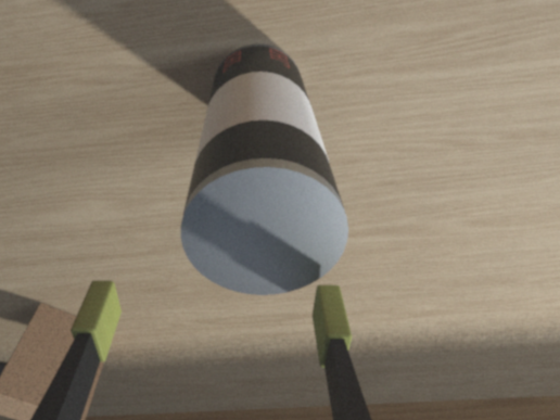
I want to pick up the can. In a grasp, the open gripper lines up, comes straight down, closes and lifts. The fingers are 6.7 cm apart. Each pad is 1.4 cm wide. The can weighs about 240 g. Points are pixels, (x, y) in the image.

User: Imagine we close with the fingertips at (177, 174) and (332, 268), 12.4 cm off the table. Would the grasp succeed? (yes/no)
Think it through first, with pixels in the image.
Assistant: Way in: clear.
The fingers overlap it by 1.0 cm from their tips.
Width at the pads: 5.2 cm
Once gripped, the pads press on it head-on.
Weight: about 240 g
Center of mass: (259, 141), 0.2 cm horizontally from the middle of where it's gripped
The pads can hold that.
Answer: yes
